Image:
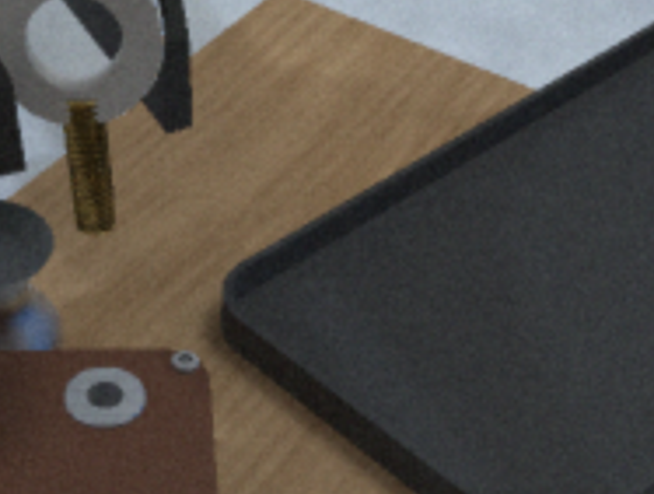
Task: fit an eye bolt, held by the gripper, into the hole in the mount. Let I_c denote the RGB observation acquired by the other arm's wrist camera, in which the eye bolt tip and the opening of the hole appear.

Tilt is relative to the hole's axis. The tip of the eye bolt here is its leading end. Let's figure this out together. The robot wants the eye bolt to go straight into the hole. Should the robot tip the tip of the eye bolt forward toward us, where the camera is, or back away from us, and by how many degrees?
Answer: Back away from us, 3 degrees.

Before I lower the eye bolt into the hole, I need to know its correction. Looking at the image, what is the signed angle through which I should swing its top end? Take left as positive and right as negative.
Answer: -3°

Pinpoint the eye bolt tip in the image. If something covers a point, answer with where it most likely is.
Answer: (96, 224)

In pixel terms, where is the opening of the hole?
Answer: (104, 394)

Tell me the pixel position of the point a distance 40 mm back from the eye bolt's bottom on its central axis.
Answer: (72, 15)

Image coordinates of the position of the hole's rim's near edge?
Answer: (105, 408)

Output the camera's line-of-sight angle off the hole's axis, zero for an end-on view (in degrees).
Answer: 45 degrees

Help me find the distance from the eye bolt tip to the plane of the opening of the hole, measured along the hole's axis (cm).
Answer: 4.7 cm

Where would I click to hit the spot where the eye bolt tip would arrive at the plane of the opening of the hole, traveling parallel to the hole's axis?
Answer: (103, 399)
